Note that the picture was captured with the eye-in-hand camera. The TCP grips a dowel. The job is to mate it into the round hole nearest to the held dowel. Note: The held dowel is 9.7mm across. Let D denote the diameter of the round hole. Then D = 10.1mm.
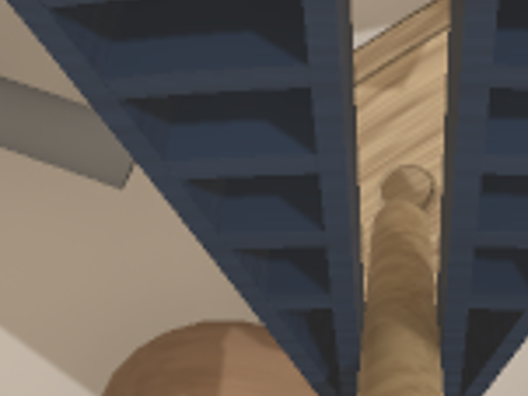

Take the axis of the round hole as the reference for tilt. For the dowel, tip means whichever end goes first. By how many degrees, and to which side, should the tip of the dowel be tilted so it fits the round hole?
3° to the left
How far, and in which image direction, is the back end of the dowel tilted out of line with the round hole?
3° to the left
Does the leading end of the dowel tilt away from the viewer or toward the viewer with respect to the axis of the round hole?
away
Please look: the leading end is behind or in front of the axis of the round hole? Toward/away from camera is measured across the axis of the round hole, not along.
in front
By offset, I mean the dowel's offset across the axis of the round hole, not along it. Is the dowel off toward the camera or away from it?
toward
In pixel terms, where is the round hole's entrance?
(407, 193)
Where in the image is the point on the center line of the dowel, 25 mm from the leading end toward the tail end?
(400, 278)
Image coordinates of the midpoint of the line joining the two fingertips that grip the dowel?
(400, 360)
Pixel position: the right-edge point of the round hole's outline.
(432, 188)
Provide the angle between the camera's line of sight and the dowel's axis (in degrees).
17
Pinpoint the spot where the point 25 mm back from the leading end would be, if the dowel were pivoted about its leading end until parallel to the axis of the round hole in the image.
(411, 283)
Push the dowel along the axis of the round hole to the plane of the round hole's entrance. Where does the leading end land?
(391, 182)
